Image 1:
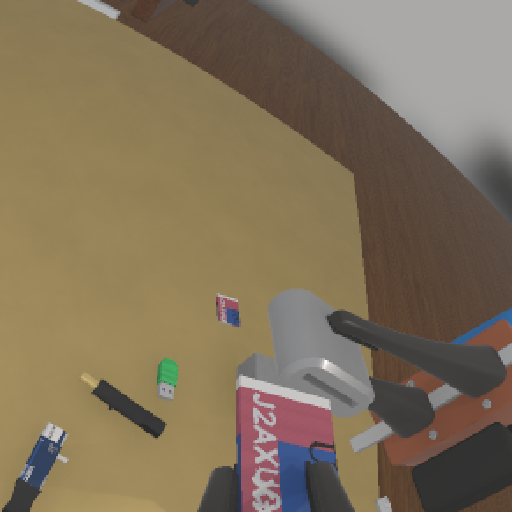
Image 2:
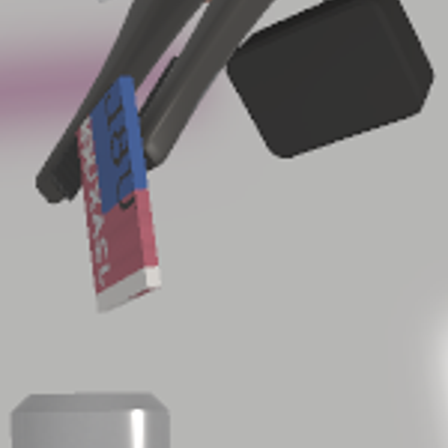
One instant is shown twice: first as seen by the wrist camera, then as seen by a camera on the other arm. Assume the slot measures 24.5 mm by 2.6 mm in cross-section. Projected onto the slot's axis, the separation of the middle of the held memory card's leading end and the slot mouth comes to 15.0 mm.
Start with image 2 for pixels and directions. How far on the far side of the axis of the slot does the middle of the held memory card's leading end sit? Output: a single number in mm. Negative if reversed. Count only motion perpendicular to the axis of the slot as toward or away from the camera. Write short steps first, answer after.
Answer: Image 2: leading end at [126, 300], slot at [100, 396]
Image 1: leading end at [284, 389], slot at [331, 391]
Let g be the gap along the axis, d the offset away from image 2's camera, and s the offset to the right in image 2
s ≈ 3.8 mm
In image 2 it looks 14.5 mm out along the axis: 1.0 g - 0.02 d = 14.5
In image 1 it looks -10.5 mm across the axis (right is positive): -0.49 d + 0.87 s = -10.5
Solving: g = 15.1 mm, d = 28.2 mm
Answer: 28.2

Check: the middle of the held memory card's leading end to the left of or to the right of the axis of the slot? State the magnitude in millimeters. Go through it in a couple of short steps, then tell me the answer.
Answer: Leading end at [126, 300], slot at [100, 396]
Gap along the axis ≈ 15.0 mm
Pushed straight in, it lands at [128, 398]
Its miss has a component of 28.2 px to the right
Scale that way ≈ 7.42 px/mm
Offset = 28.2 / 7.42 = 3.8 mm
Answer: Right, 3.8 mm

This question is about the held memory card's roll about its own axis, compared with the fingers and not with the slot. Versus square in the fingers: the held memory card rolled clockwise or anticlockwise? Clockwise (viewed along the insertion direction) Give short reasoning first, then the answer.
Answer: Across its leading end, its midline runs from [120, 301] to [133, 300]
Square in the fingers, that would run from [122, 300] to [131, 300]
So it's rolled about 31° clockwise
Answer: Clockwise

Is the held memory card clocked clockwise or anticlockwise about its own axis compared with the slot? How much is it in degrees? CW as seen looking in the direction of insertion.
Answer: Anticlockwise, 16°

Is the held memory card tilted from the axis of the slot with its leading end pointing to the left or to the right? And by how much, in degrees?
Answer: Right, 6°

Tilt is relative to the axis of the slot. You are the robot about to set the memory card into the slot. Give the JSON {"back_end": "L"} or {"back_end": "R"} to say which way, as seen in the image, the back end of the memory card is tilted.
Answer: {"back_end": "L"}
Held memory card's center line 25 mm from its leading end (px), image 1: [291, 492]
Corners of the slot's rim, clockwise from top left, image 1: [301, 377], [308, 373], [359, 403], [352, 407]
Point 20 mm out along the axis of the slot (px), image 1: [345, 450]
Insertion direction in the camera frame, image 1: [-0.11, -0.76, 0.64]
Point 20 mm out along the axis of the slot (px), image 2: [97, 228]
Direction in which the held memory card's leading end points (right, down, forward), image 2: [0.12, 0.99, -0.06]
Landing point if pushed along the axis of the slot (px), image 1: [276, 341]

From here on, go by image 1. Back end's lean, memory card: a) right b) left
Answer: b

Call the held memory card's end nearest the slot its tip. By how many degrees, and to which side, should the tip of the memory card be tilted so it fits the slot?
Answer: 5° to the left
